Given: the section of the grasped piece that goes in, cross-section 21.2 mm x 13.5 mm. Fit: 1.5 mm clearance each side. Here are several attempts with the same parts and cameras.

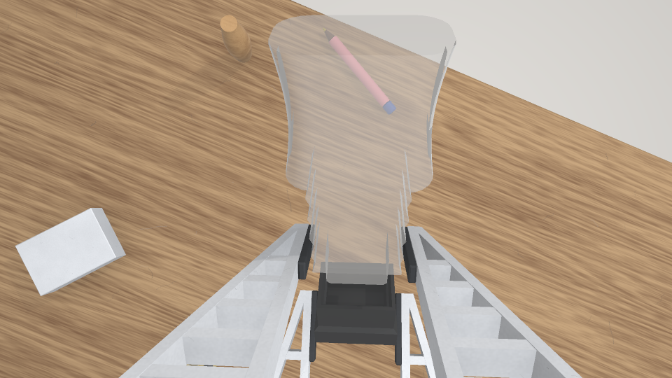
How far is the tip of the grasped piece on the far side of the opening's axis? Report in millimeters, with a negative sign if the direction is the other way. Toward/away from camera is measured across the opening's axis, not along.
0.0

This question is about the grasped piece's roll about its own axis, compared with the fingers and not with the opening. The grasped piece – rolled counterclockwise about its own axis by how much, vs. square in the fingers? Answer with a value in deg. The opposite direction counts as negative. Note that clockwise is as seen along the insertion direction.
0

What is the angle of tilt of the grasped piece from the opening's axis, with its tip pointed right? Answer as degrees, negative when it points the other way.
0
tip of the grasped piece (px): (356, 270)

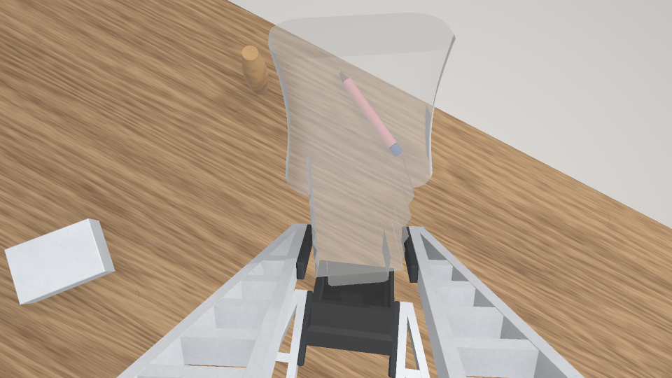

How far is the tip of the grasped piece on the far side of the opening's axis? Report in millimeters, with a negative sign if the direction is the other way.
+3.0

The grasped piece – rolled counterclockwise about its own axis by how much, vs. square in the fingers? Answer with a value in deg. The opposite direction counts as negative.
+8

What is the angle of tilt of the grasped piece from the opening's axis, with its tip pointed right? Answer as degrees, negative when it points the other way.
+3
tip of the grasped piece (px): (356, 270)
